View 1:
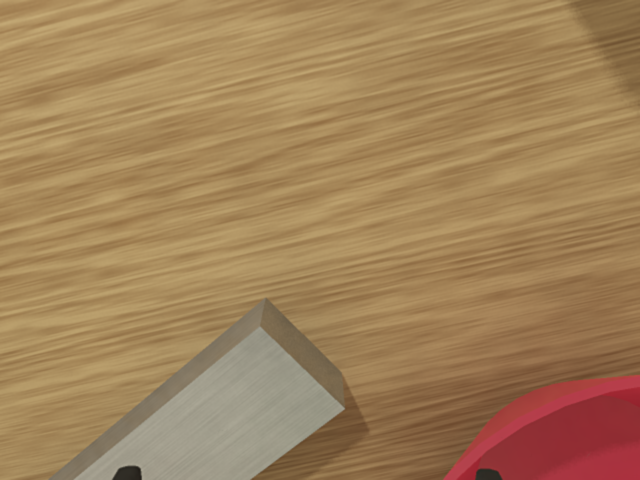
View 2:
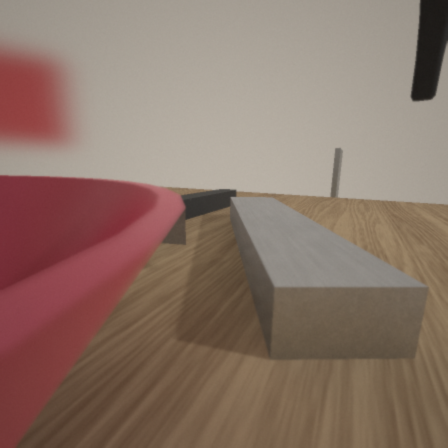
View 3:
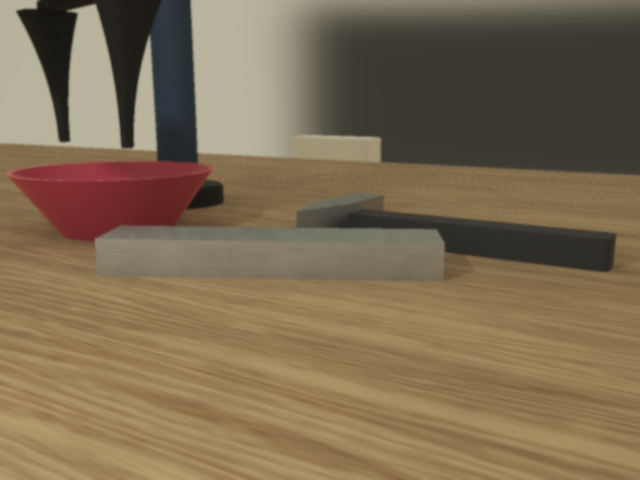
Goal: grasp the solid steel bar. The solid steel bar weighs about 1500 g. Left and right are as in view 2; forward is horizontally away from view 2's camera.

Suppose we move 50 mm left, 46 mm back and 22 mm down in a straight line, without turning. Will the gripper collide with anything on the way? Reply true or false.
false
